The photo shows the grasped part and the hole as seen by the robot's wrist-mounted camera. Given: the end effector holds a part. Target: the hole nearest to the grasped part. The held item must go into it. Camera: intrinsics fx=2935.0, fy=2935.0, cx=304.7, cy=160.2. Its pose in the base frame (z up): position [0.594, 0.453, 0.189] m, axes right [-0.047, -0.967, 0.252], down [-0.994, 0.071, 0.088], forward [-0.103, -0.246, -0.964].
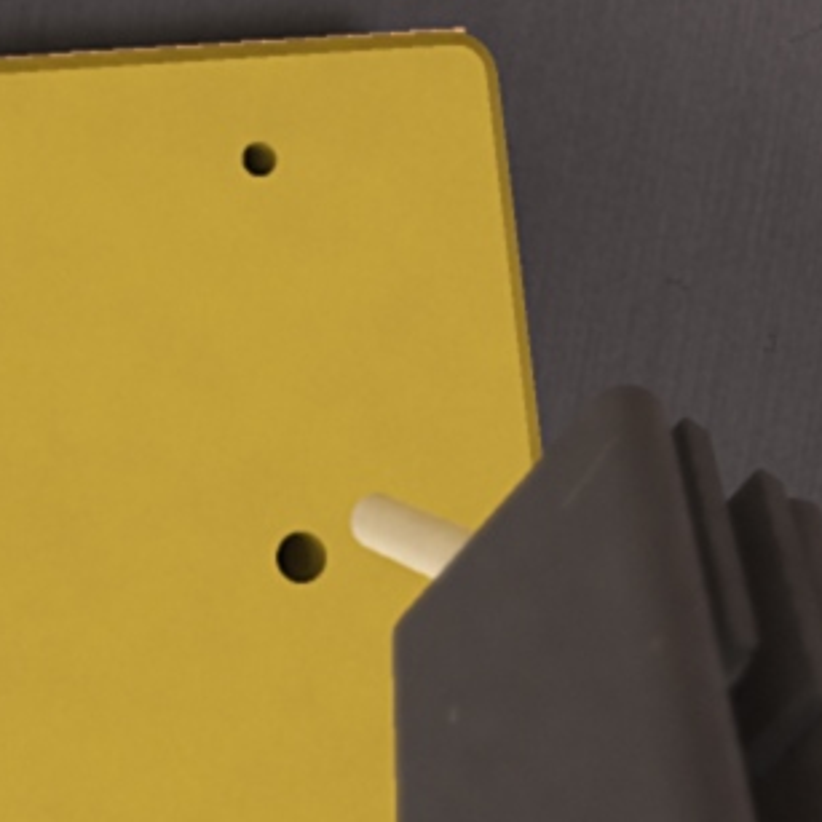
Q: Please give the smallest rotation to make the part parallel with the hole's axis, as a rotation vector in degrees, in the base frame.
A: [-1, 9, 0]
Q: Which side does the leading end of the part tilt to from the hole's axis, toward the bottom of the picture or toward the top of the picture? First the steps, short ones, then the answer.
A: Leading end at [376, 519]
10 mm back along its center line: [429, 543]
If it were straight, that would be at [423, 513]
The difference has a component of 30.2 px toward the bottom of the picture
At about 18.62 px/mm, that's 30.2 / 18.62 = 1.6 mm
Its tail end leans asin(1.6 / 10) = 9° that way, so its leading end points toward the top of the picture
=> up
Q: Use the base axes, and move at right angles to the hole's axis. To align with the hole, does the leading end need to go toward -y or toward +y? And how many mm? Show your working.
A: Move to the right ≈ 2.6 mm, along [-0.11, -0.99, 0.03]
Move toward the bottom of the picture ≈ 1.4 mm, along [-0.96, 0.11, 0.24]
y: 2.6 × -0.99 + 1.4 × 0.11 = -2.4 mm
=> 2.4 mm -y
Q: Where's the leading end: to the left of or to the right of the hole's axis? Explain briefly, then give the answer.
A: Leading end at [376, 519], hole at [301, 557]
Gap along the axis ≈ 29.6 mm
Pushed straight in, it lands at [263, 536]
Its miss has a component of 38.3 px to the left
Scale that way ≈ 14.51 px/mm
Offset = 38.3 / 14.51 = 2.6 mm
=> left
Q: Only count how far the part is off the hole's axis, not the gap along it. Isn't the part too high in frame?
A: Yes
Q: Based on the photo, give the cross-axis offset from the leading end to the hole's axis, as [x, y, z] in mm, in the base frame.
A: [-1.6, -2.5, 0.4]
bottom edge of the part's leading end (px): [375, 547]
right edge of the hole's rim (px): [326, 557]
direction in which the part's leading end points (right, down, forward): [-0.26, -0.01, 0.97]
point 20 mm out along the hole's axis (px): [377, 549]
